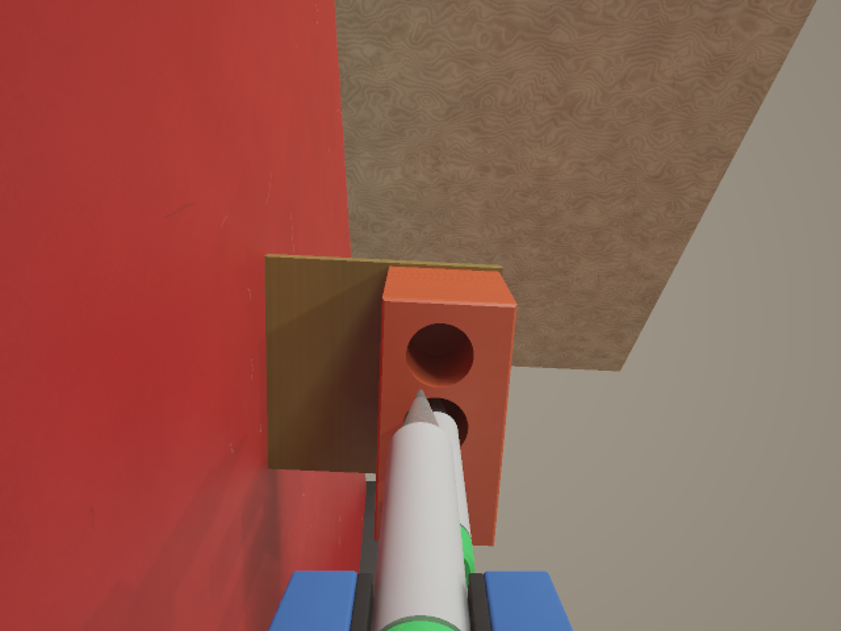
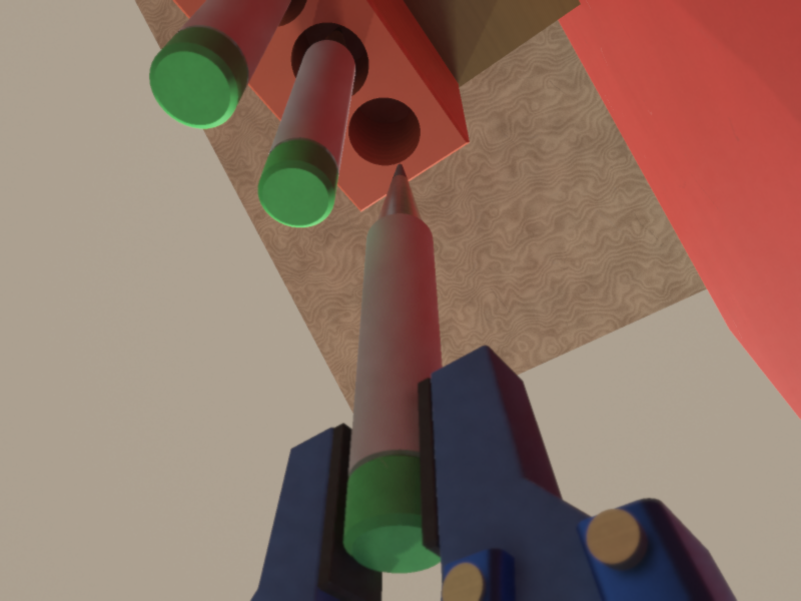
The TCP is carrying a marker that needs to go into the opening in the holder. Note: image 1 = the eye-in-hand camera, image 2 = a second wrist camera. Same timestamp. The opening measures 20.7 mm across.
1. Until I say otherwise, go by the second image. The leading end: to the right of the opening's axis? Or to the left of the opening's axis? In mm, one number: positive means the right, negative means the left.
4.3

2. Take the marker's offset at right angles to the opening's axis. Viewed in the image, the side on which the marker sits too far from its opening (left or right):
Right

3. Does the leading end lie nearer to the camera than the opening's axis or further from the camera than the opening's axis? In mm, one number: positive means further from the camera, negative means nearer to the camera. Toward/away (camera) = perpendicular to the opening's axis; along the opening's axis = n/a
-4.0

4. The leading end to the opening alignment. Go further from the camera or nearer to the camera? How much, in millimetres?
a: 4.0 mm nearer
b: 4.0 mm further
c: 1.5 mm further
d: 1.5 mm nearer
b
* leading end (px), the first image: x=420, y=391
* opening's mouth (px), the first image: x=439, y=355
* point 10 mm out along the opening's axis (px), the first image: x=440, y=367
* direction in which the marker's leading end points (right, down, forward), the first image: [0.00, -0.28, 0.96]
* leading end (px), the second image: x=399, y=166
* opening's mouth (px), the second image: x=384, y=132
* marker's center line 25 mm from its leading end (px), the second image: x=399, y=221
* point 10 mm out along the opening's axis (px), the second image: x=383, y=148
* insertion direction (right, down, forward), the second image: [0.00, -0.64, 0.76]
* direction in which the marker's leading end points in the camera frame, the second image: [0.00, -0.64, 0.76]
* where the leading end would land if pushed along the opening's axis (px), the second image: x=399, y=119
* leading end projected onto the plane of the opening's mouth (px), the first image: x=420, y=356

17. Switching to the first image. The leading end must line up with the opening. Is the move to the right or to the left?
right
